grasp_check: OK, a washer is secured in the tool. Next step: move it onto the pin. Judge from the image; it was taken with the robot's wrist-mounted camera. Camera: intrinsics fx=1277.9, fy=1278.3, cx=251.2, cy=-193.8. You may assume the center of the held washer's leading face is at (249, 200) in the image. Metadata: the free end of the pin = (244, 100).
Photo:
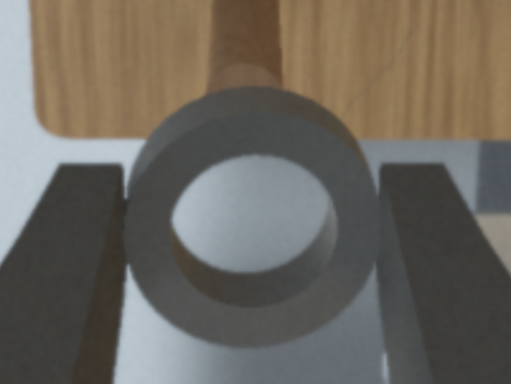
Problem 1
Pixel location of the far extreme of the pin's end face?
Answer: (244, 136)
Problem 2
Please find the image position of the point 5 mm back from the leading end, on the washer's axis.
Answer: (253, 230)
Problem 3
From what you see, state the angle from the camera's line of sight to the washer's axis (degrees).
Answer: 30
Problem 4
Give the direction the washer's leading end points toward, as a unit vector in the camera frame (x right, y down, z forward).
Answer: [-0.08, -0.21, 0.97]
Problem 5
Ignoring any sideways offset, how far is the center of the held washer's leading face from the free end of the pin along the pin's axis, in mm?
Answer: 12 mm
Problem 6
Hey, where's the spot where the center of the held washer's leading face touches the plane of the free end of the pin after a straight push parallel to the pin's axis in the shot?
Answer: (249, 131)
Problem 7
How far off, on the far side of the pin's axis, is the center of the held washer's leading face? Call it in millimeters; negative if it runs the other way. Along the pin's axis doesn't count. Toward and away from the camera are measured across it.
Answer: +3
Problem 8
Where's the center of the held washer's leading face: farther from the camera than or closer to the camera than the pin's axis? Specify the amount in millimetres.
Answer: 3 mm farther
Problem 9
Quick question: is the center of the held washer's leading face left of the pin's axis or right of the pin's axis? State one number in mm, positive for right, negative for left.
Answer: +1
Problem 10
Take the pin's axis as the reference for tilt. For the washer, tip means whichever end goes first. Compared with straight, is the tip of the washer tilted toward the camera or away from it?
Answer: The tip is tilted 3° away from the camera.
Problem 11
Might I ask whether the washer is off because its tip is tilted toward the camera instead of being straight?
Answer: No
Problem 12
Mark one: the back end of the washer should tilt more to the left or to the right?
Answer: left
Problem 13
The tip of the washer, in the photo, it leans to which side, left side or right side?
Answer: left
